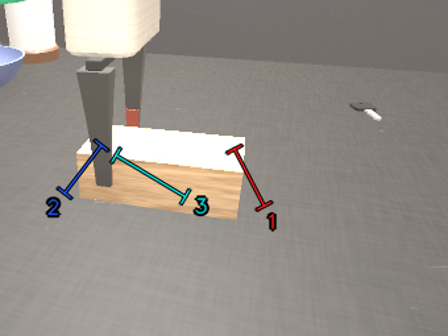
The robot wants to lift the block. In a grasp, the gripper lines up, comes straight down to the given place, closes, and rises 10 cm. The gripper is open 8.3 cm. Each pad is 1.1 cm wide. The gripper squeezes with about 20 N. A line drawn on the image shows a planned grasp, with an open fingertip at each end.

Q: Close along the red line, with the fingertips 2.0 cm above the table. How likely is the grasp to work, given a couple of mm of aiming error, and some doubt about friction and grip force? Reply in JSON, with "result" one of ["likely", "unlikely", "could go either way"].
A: {"result": "unlikely"}
